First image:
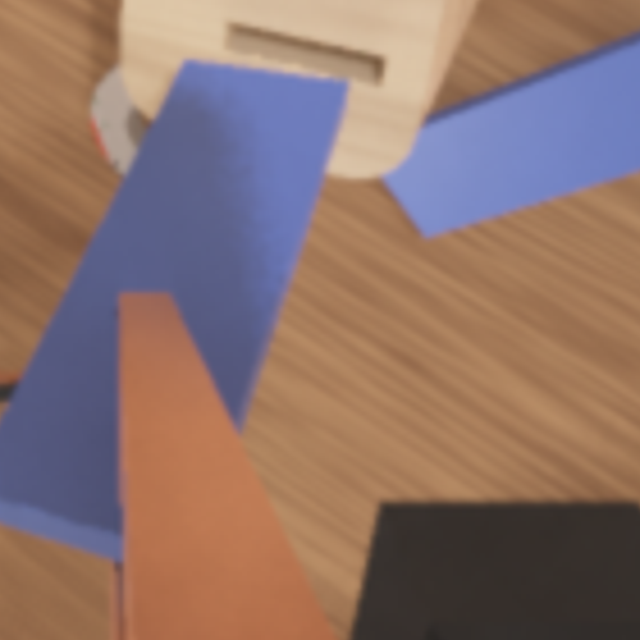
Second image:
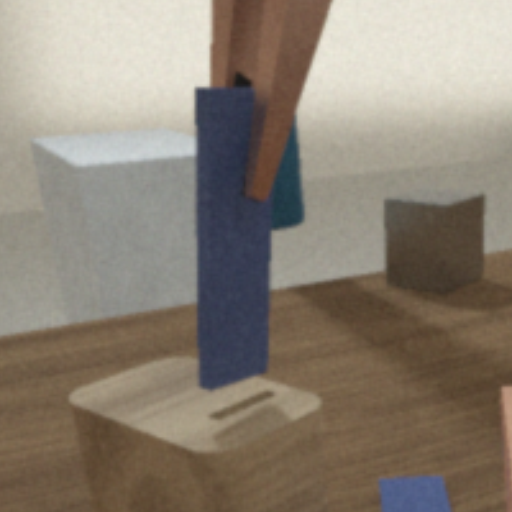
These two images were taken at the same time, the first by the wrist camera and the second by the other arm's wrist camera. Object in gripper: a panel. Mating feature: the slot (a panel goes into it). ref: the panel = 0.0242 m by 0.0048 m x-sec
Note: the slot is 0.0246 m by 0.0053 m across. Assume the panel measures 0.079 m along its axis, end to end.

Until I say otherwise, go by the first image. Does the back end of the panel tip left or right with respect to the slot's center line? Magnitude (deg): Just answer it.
Right, 6°
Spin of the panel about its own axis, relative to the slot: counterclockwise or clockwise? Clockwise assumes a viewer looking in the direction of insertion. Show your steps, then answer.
Across its tip, its midline runs from (185, 70) to (348, 93)
Matched to the slot, that would run from (185, 66) to (348, 97)
So it's rolled about 3° counterclockwise
Final answer: Counterclockwise
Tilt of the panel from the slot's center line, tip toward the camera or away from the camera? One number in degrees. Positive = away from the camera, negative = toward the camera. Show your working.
If it were straight, the panel would be seen about 36° from end-on
It's seen about 38° from end-on
Its back end leans 38 - 36 = 2° away from the camera, so its tip points toward the camera
Final answer: -2
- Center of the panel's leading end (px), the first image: (264, 81)
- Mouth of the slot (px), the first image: (301, 53)
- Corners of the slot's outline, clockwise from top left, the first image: (226, 21), (386, 58), (380, 87), (223, 50)
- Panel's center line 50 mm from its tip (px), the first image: (162, 326)
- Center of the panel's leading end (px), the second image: (234, 379)
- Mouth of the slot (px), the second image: (243, 404)
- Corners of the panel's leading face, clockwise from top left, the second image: (198, 387), (256, 368), (267, 372), (210, 391)
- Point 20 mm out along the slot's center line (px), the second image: (236, 342)
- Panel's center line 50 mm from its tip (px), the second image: (235, 206)
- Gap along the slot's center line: 9.2 mm
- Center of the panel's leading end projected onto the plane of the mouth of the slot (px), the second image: (237, 407)
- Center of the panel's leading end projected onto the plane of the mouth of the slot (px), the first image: (284, 51)
